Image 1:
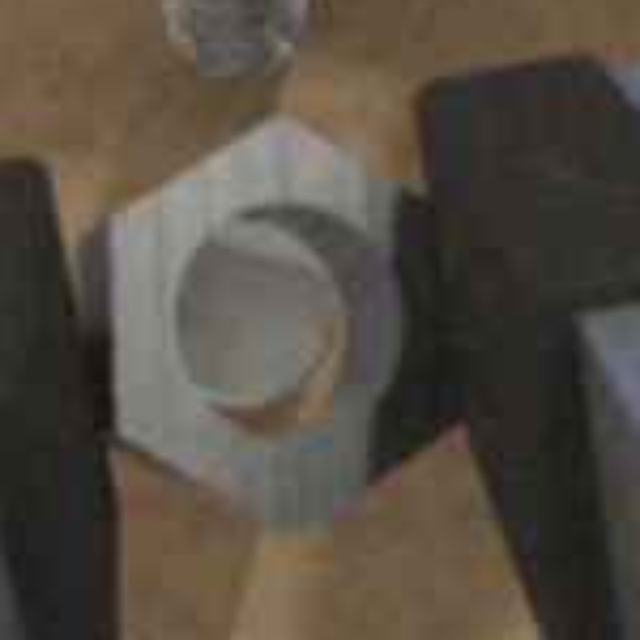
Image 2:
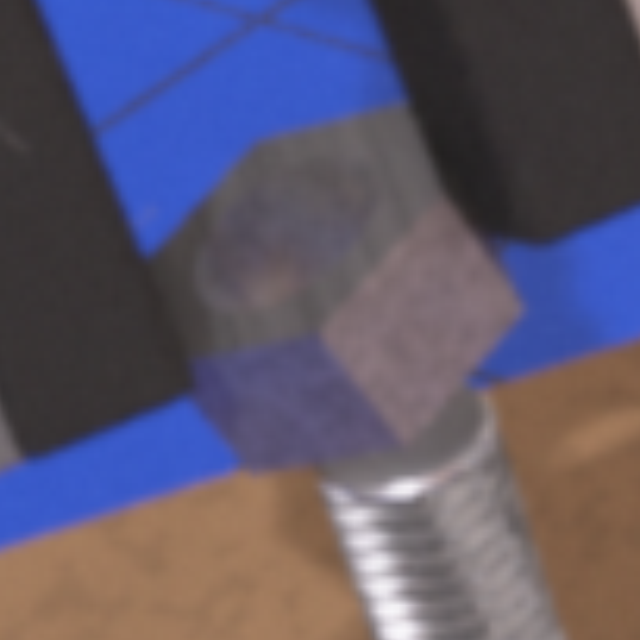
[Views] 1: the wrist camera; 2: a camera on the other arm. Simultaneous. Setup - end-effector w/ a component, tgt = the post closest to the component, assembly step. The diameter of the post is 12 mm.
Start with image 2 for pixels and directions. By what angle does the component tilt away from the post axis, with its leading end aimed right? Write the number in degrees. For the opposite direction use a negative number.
15.9
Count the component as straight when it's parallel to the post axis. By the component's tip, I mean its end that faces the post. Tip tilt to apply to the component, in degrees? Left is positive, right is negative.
+15.9°
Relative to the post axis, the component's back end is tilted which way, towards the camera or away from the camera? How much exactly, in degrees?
towards, 0.5°
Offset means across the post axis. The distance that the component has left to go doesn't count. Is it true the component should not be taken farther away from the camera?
Yes
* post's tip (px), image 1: [240, 310]
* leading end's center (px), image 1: [241, 329]
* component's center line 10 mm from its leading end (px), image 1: [288, 320]
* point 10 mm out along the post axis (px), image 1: [237, 302]
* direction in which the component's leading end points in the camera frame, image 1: [-0.20, 0.23, 0.95]
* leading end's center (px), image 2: [372, 345]
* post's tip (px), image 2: [401, 430]
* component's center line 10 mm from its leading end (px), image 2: [287, 233]
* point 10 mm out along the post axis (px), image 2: [359, 302]
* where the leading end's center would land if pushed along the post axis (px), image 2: [396, 418]
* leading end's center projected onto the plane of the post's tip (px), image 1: [242, 332]
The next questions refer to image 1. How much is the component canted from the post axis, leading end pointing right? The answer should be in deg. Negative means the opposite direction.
-15.9
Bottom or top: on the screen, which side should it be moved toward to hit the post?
top
